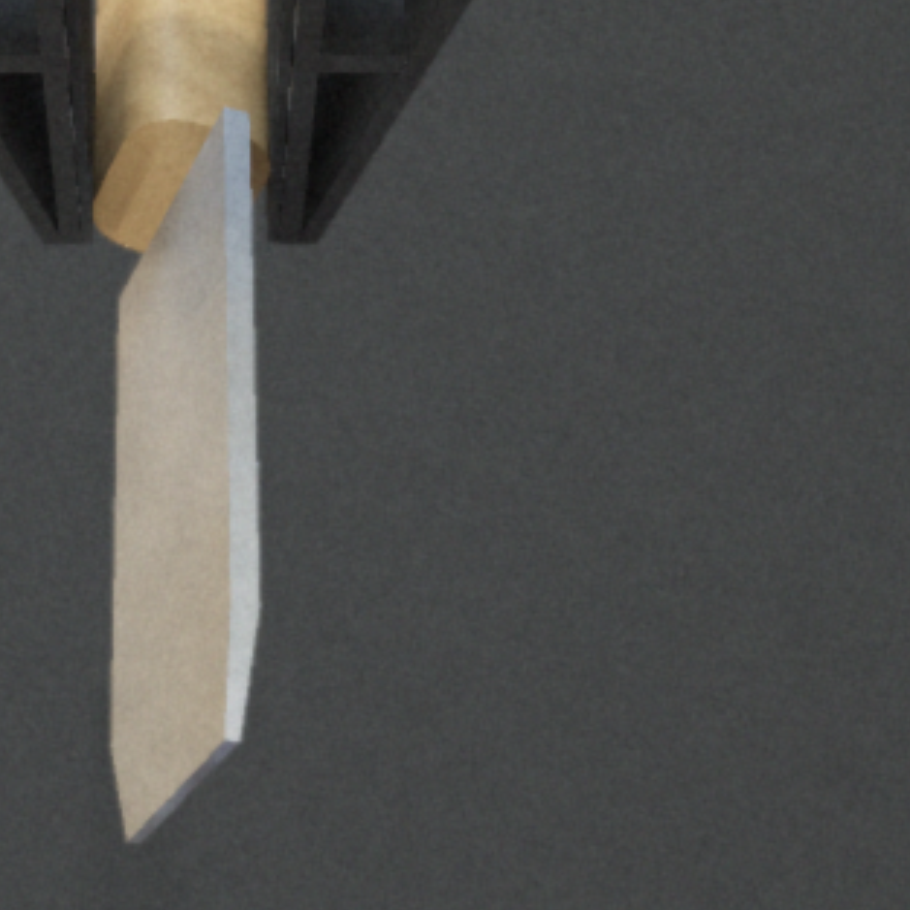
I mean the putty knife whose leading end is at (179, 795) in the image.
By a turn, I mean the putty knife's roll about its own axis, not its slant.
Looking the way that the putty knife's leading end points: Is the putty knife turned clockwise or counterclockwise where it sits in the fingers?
counterclockwise

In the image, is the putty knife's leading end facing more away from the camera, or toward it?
toward

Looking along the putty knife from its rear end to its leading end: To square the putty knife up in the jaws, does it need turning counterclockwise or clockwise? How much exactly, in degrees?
20° clockwise

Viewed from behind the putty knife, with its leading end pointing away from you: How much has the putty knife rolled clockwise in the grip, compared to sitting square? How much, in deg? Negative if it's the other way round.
-20
